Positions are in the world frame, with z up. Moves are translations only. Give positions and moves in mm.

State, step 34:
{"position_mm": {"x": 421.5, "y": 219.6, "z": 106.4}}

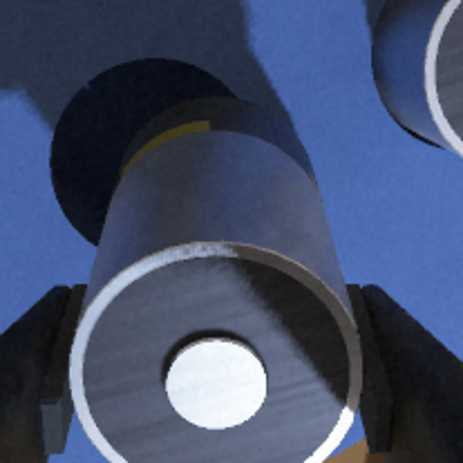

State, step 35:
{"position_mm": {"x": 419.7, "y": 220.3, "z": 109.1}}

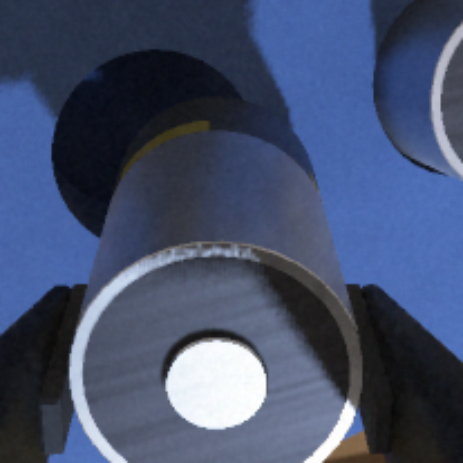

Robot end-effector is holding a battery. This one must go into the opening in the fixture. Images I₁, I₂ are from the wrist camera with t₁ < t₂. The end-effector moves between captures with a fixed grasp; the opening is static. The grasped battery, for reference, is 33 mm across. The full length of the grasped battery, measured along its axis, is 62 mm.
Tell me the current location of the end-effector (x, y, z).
{"x": 419.7, "y": 220.3, "z": 109.1}
